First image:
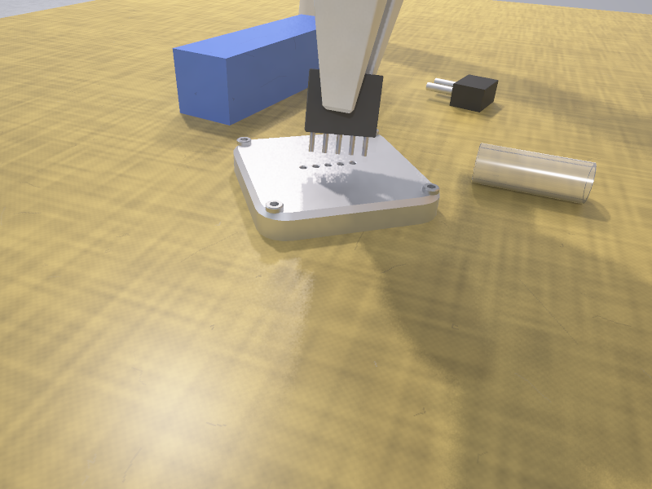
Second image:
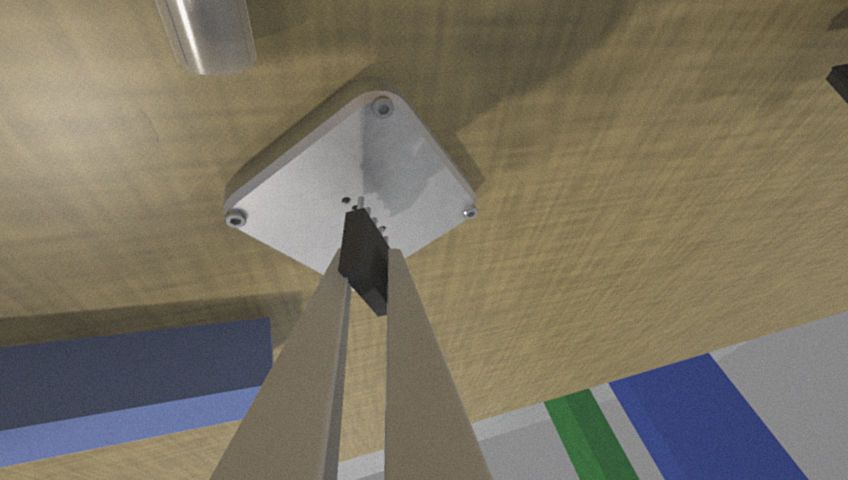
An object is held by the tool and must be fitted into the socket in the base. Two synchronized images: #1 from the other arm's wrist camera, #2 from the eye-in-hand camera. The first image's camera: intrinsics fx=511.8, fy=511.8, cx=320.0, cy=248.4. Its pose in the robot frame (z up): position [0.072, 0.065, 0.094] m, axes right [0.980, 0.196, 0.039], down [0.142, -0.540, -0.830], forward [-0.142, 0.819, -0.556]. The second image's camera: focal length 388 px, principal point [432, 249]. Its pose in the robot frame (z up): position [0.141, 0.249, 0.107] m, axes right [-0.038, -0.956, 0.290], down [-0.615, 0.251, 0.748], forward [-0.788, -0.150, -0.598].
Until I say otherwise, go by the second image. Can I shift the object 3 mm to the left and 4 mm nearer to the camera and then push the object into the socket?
No. That move goes the wrong way. Tilt the object's back end 14° to the right, pivoting on its leading end. Turn it 14° anticlockwise, as seen from its back end. Move the object 3 mm to the left and 4 mm further from the camera. Then push it straight in.
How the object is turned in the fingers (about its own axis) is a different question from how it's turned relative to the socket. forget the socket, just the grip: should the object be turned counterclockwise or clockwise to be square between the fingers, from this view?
clockwise
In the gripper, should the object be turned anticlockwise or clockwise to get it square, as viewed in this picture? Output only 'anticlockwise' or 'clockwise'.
clockwise
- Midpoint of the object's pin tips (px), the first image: [337, 153]
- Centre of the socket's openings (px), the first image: [328, 165]
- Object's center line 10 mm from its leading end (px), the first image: [340, 127]
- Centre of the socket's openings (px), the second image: [365, 215]
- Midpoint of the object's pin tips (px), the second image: [374, 219]
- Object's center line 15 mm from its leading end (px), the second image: [371, 254]
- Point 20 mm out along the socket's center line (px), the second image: [377, 259]
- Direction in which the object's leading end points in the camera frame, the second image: [-0.04, -0.78, 0.62]
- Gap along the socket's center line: 6 mm
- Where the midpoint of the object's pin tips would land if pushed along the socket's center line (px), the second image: [370, 206]
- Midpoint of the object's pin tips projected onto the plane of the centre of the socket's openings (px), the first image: [336, 168]
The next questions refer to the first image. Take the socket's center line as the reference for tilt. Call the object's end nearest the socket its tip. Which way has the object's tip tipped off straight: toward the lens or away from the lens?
Toward the lens, by 14°.
